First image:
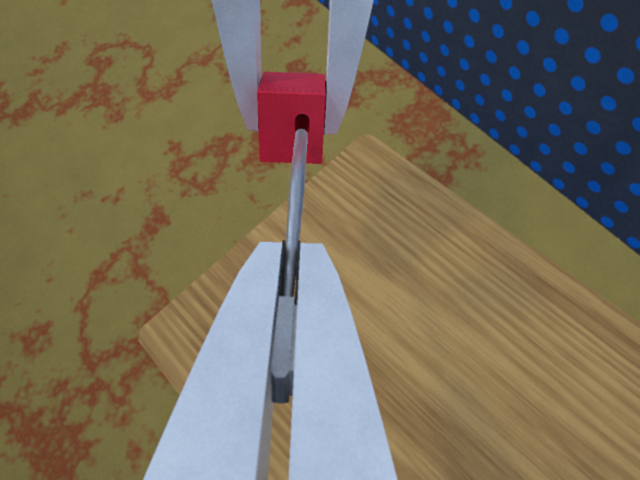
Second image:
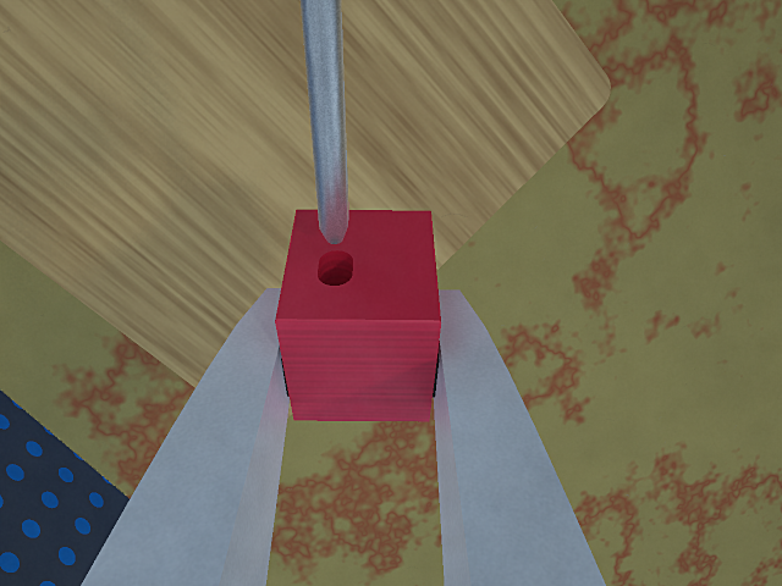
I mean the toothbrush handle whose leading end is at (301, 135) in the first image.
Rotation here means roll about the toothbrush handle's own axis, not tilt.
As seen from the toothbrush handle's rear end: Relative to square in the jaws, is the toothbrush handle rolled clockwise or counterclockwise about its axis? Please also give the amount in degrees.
0.0°
